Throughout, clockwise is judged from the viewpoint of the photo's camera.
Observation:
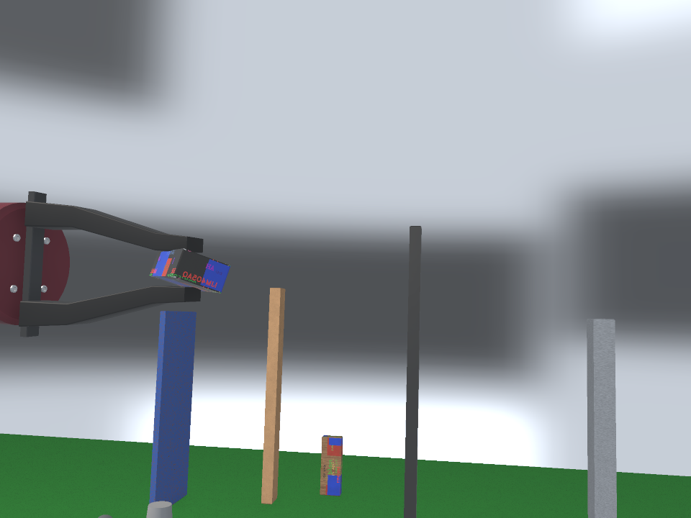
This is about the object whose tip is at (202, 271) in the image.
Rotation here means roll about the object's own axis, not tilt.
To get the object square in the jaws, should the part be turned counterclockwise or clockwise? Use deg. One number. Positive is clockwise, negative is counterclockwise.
-17

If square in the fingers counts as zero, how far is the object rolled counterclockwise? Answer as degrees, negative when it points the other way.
-17
